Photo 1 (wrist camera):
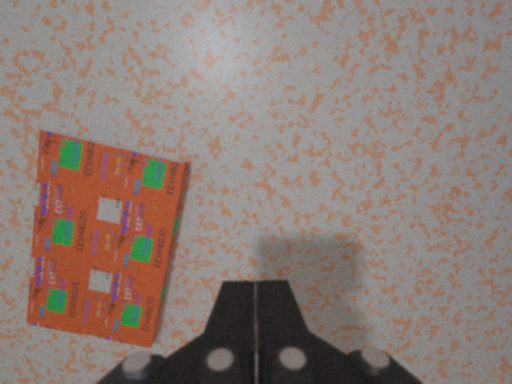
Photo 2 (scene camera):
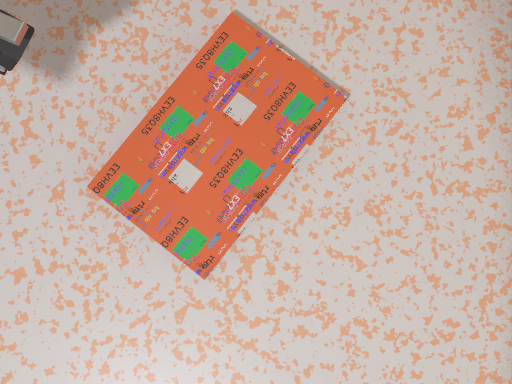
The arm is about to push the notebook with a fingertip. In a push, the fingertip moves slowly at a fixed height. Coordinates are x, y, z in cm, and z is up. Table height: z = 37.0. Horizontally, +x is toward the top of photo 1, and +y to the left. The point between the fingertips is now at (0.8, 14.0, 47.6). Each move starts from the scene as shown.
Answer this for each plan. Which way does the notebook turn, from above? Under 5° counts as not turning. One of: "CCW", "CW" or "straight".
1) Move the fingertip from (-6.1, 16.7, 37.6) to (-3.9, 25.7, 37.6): CW
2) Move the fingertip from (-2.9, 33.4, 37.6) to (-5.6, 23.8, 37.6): CCW
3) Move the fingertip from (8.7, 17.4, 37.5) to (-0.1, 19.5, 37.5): CW
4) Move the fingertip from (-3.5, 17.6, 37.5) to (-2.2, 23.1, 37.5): straight
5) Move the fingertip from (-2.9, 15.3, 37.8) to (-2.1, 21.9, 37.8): straight
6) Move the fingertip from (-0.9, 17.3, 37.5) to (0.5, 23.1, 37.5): CCW
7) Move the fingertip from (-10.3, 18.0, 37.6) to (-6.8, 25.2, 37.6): CW
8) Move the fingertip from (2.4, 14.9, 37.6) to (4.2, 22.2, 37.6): CCW
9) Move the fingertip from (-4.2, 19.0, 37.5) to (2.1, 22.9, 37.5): CCW
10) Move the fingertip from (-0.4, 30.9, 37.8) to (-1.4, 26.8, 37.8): straight
